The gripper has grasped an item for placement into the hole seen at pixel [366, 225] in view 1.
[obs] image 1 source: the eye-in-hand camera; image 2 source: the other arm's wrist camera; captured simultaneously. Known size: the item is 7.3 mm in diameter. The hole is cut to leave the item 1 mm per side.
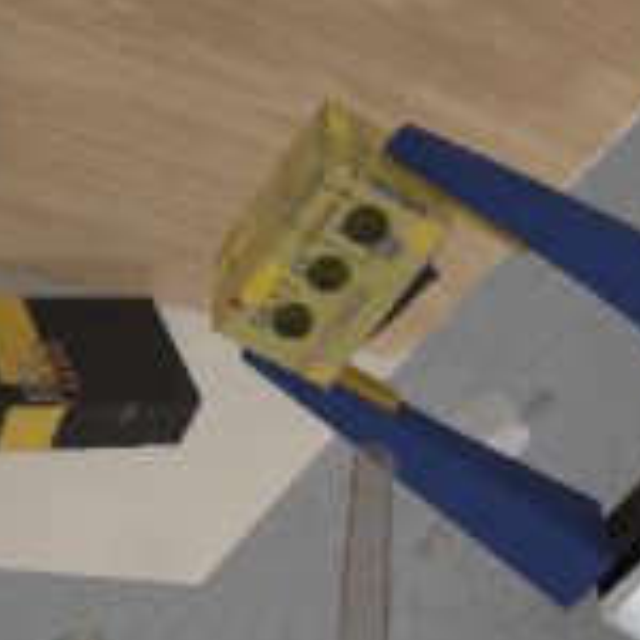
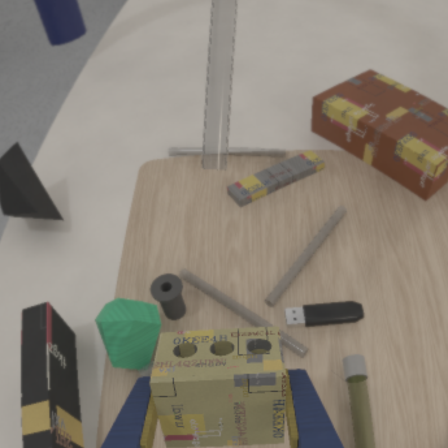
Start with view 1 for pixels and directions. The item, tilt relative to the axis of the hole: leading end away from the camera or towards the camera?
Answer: away

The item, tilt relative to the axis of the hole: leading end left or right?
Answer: right

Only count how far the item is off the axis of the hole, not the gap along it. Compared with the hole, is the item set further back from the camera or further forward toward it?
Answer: Further back

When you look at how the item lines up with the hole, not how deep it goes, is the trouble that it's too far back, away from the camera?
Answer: Yes

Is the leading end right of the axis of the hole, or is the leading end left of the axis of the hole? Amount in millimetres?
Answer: left, 4.7 mm

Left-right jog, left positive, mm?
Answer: -4.7 mm
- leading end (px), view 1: (373, 461)
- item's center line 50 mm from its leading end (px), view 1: (364, 608)
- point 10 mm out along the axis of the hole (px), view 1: (369, 247)
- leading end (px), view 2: (214, 169)
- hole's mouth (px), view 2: (259, 346)
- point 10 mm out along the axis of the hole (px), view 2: (258, 323)
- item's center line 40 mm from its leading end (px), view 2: (222, 37)
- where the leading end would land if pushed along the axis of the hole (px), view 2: (229, 353)
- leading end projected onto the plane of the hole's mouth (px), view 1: (349, 272)

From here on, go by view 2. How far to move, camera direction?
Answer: 3.3 mm away from the camera.

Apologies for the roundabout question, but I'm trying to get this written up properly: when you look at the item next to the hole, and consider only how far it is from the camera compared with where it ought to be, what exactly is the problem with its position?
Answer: It's too close to the camera

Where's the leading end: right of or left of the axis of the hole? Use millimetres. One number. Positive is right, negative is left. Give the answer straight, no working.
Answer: -11.2
